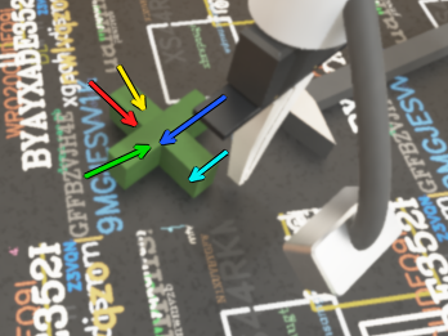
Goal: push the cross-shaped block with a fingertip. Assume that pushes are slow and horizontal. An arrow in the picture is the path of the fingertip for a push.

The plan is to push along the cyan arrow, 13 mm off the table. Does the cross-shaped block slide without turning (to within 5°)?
No
